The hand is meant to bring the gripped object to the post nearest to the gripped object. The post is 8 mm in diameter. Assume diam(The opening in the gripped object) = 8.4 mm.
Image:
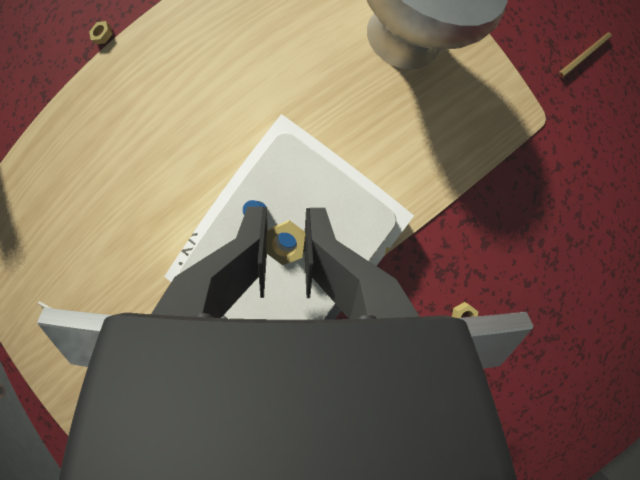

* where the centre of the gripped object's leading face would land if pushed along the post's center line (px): [288, 238]
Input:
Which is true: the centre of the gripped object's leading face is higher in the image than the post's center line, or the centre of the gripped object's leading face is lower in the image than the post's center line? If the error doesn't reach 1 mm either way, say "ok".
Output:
ok
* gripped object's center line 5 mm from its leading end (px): [285, 243]
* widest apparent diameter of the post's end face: 20 px
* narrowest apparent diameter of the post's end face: 20 px
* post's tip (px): [288, 237]
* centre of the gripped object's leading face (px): [287, 240]
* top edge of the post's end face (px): [288, 227]
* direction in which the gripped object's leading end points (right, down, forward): [0.04, -0.20, 0.98]
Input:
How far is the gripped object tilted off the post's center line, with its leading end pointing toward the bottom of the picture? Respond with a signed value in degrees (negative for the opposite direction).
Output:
-8
